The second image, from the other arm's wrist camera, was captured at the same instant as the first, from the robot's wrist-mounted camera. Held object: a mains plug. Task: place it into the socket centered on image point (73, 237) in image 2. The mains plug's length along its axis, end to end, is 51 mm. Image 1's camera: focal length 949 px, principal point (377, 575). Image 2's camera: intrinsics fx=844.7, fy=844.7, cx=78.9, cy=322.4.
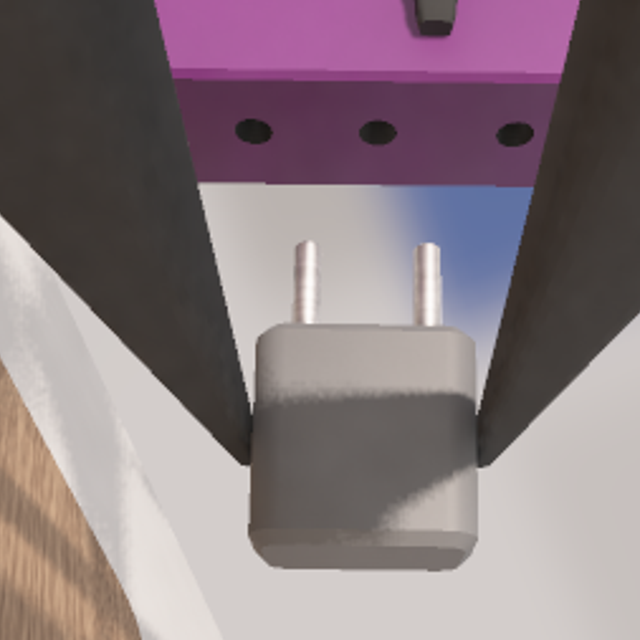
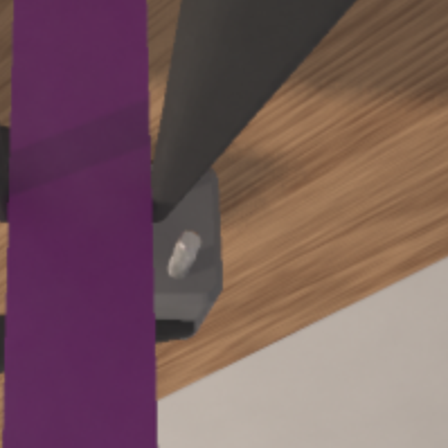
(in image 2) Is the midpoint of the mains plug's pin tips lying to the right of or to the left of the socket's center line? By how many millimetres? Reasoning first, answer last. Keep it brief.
Tip at (188, 194), socket at (73, 237)
Gap along the axis ≈ 4.0 mm
Pushed straight in, it lands at (191, 185)
Its miss has a component of 105.3 px right
Scale that way ≈ 5.37 px/mm
Offset = 105.3 / 5.37 = 19.6 mm
Answer: Right, 19.6 mm
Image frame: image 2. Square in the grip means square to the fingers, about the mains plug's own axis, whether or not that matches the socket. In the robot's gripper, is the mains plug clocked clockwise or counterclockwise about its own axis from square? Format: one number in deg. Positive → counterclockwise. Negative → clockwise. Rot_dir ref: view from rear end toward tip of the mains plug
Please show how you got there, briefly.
Across its tip, its midline runs from (177, 193) to (199, 194)
Square in the fingers, that would run from (177, 193) to (199, 194)
So it's rolled about 0°
Answer: 0
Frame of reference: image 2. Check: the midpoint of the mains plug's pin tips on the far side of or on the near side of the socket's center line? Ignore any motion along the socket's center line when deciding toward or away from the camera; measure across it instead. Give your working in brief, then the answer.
Image 2: tip at (188, 194), socket at (73, 237)
Image 1: tip at (367, 247), socket at (446, 134)
Let g be the gap along the axis, d the offset away from image 2's camera, and s the offset to the right in image 2
s ≈ 19.6 mm
In image 2 it looks -9.3 mm out along the axis: 0.37 g - 0.92 d + 0.16 s = -9.3
In image 1 it looks 15.9 mm out along the axis: 0.8 g + 0.07 d + 0.6 s = 15.9
Solving: g = 3.9 mm, d = 15.1 mm
Answer: Far side
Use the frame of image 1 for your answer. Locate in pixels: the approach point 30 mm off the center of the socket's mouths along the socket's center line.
(449, 334)
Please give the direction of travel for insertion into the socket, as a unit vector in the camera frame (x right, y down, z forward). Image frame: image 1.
[0.00, -0.98, 0.21]
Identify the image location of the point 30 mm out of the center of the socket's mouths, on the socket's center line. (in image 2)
(70, 288)
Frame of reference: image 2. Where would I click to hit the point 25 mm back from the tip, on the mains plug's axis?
(171, 240)
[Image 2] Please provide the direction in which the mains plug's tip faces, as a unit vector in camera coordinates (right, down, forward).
[0.02, -0.26, -0.96]
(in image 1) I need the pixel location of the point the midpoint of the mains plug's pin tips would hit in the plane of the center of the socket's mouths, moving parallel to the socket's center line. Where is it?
(367, 225)
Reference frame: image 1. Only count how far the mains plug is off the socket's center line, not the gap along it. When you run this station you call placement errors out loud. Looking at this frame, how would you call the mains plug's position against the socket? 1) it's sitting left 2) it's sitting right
1
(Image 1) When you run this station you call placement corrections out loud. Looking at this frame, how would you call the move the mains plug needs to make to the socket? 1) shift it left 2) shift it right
2
